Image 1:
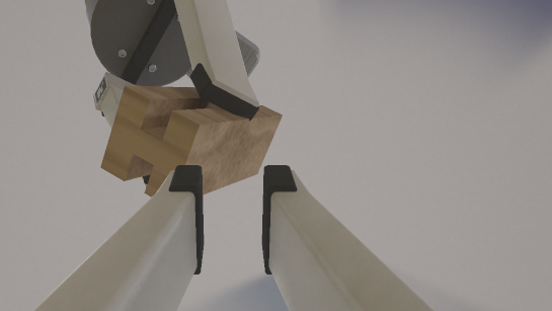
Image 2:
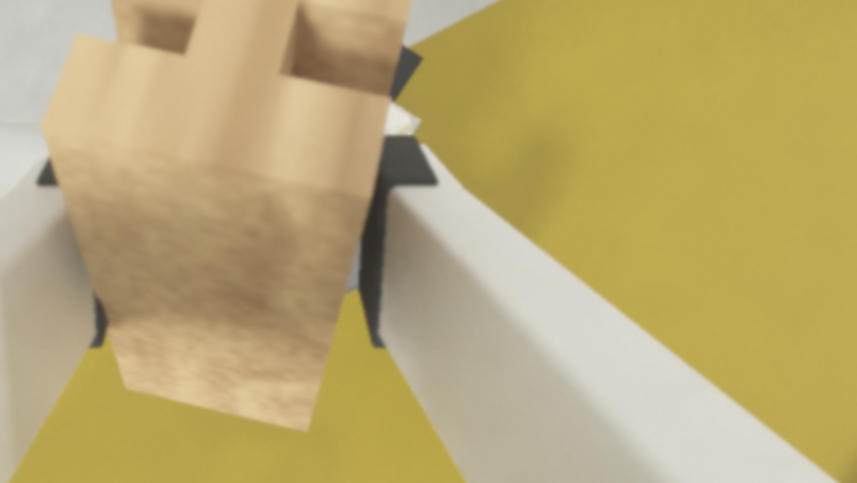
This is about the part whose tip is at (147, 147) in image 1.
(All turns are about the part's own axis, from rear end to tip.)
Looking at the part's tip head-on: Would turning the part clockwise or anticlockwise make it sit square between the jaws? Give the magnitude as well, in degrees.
14° clockwise
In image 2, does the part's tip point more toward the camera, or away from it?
Away
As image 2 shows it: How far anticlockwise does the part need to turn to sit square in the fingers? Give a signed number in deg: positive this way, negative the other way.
14
